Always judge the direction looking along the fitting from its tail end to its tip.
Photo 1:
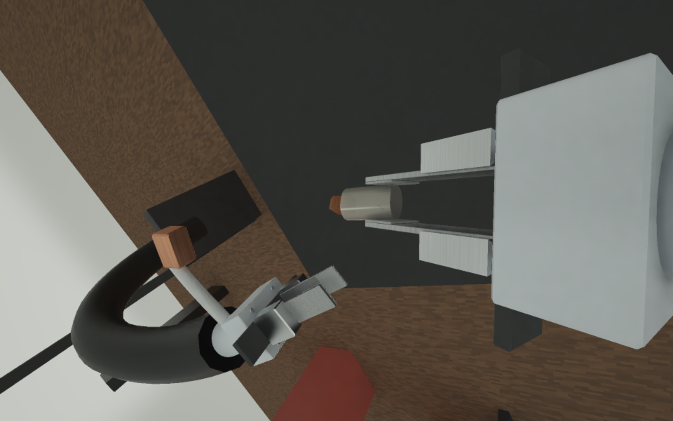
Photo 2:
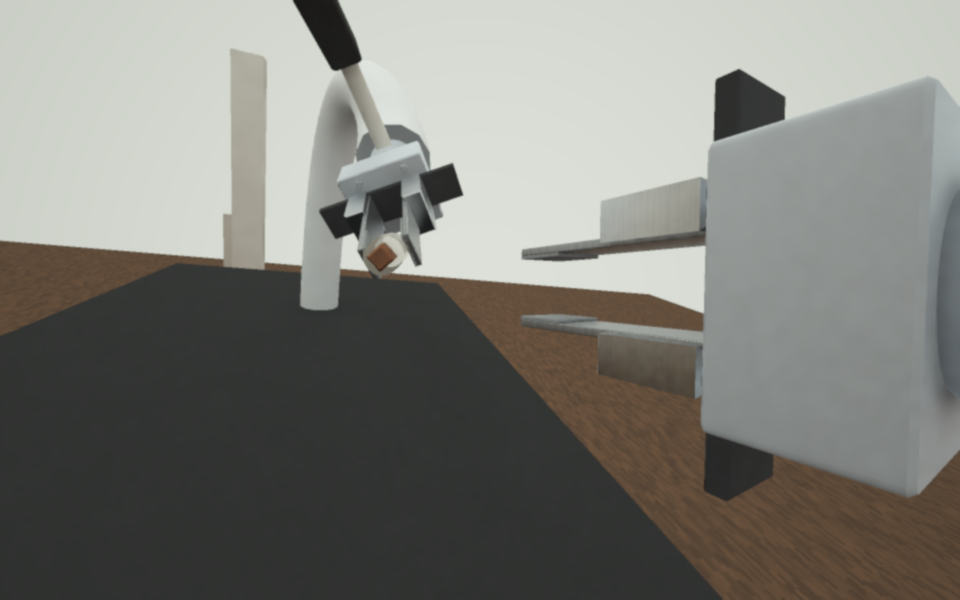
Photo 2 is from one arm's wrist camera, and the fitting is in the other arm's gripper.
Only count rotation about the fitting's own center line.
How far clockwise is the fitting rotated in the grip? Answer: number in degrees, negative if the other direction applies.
22
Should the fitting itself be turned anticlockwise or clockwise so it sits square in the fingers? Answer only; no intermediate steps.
Anticlockwise
